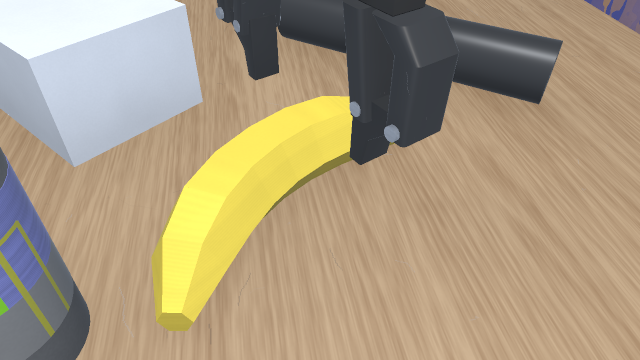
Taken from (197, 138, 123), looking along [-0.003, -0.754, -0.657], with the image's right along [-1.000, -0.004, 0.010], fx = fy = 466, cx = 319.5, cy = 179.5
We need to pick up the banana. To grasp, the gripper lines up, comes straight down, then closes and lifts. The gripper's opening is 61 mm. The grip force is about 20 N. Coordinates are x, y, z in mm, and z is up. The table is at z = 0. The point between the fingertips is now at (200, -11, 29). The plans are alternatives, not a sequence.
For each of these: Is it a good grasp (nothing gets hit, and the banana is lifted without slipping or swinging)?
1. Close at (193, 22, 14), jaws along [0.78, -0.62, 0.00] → No.
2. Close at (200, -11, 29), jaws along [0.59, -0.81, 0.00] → No.
